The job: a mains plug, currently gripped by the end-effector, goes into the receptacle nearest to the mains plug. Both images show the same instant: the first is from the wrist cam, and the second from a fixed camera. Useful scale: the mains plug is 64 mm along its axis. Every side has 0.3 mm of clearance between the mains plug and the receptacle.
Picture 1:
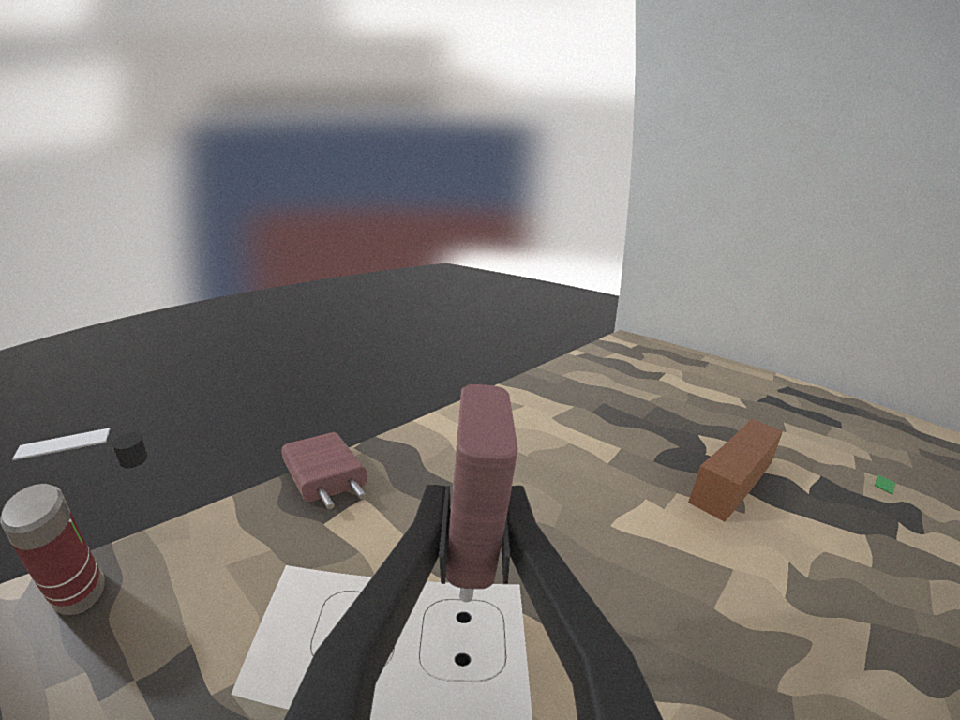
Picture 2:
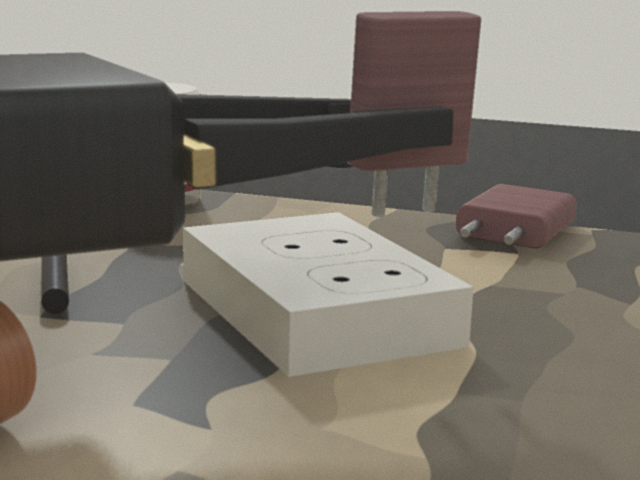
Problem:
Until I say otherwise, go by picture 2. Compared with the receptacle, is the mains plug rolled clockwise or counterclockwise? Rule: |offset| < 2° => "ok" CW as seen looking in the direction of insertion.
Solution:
ok

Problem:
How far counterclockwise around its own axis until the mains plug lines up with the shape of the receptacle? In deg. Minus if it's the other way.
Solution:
0.0

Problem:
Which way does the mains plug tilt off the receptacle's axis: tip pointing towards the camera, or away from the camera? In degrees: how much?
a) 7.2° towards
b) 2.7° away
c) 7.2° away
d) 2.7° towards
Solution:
b

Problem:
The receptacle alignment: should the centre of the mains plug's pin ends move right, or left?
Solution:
left

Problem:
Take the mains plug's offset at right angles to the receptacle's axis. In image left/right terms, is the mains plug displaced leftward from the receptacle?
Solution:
No

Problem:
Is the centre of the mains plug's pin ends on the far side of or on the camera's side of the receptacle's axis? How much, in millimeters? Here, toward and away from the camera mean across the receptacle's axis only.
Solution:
far side, 5.7 mm

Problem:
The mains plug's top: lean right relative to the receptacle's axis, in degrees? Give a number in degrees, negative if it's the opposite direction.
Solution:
1.5

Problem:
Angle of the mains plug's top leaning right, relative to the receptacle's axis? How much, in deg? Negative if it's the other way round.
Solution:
1.5
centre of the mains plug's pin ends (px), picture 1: (466, 577)
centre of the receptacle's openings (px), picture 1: (463, 637)
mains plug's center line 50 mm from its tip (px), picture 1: (481, 459)
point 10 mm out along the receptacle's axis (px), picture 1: (463, 622)
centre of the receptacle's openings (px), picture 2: (367, 276)
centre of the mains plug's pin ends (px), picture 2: (403, 213)
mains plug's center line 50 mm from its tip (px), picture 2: (416, 60)
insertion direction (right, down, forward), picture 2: [-0.03, 0.96, 0.29]
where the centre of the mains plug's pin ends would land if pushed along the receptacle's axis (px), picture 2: (400, 272)
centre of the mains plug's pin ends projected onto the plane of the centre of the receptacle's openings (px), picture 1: (465, 611)
